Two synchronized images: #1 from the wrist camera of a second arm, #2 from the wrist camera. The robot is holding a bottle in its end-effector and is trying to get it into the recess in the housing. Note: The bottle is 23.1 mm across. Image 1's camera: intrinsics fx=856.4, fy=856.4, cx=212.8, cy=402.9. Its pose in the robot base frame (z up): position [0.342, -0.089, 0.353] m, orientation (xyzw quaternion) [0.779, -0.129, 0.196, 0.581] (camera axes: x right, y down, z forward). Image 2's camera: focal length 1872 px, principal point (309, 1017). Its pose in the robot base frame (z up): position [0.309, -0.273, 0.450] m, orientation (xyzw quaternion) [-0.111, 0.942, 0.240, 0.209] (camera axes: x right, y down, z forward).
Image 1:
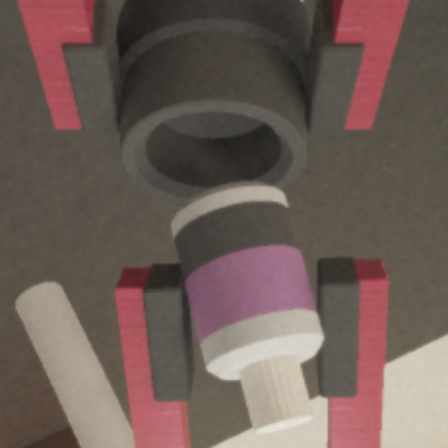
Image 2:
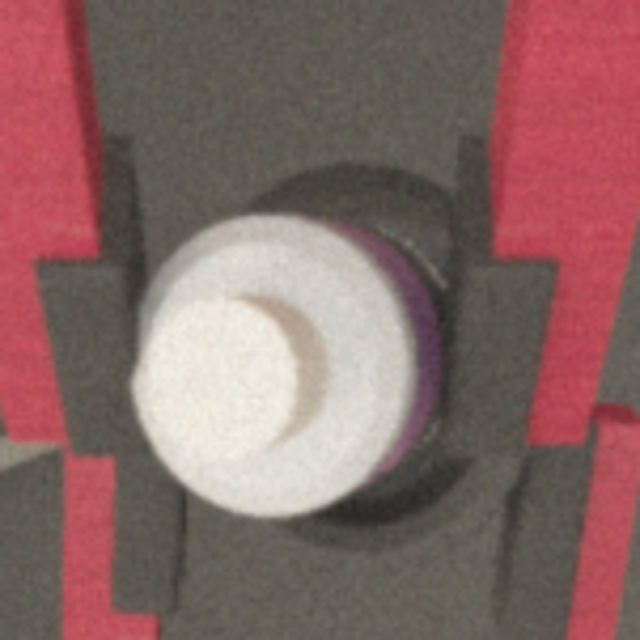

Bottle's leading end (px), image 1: (225, 204)
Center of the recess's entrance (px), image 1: (213, 160)
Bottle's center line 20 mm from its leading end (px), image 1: (250, 299)
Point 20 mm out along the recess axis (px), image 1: (213, 254)
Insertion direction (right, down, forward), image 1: [0.00, -0.96, 0.29]
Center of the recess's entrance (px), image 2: (363, 403)
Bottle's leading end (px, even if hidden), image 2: (345, 351)
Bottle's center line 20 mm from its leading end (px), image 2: (298, 362)
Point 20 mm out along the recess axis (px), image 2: (369, 450)
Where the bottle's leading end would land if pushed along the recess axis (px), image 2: (344, 339)
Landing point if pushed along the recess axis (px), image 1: (225, 177)
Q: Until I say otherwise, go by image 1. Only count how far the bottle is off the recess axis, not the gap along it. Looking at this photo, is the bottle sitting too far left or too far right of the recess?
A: It's sitting too far right.
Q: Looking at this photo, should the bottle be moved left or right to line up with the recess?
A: It should be moved left.
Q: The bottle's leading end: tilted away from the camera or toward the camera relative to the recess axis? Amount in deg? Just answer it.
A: 7 degrees toward
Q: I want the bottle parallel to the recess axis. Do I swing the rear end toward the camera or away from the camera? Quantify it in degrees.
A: 7 degrees toward
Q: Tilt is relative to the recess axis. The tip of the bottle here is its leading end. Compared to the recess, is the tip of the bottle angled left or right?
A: Left.
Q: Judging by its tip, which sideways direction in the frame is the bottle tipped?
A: Left
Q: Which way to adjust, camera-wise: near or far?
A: Near.
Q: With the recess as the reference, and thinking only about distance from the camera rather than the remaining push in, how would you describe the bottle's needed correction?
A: Closer to the camera
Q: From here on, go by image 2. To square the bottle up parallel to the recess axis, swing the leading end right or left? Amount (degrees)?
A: 13 degrees left
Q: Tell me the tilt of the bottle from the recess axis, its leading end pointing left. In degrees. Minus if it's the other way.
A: -13
